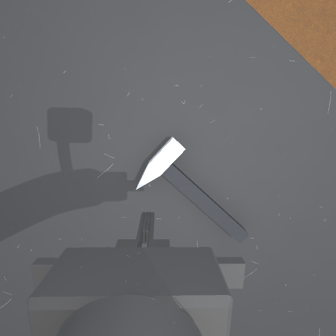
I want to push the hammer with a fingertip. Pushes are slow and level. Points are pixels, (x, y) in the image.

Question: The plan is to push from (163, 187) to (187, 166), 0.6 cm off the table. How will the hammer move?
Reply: It slides, and turns counterclockwise by about 45° (seen from above).
